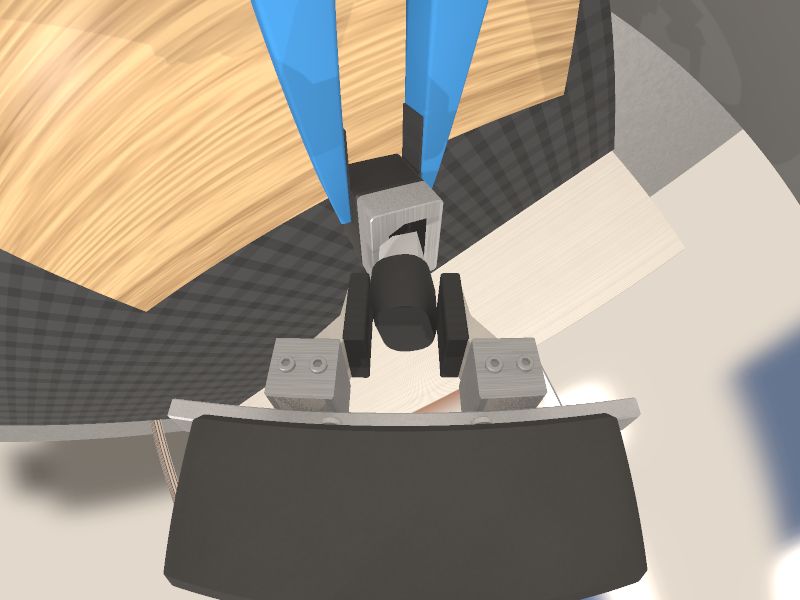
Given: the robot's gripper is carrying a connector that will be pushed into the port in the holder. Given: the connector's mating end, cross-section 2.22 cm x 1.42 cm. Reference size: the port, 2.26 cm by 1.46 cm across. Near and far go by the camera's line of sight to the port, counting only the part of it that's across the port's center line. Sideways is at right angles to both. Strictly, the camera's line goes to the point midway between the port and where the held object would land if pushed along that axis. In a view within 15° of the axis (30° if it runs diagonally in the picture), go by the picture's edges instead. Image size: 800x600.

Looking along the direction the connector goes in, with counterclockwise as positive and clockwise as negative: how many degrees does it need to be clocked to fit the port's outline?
-14°
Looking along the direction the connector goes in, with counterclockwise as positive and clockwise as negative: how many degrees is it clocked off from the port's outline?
14°
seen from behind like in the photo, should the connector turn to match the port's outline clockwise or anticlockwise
clockwise
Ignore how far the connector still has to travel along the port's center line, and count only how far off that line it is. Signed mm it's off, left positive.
3 mm
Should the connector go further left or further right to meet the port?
right
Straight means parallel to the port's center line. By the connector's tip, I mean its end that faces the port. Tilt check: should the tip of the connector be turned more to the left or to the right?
left
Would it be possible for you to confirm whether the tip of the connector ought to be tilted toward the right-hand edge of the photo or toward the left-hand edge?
It ought to be tilted toward the left-hand edge.
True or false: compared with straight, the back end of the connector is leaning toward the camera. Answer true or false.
true
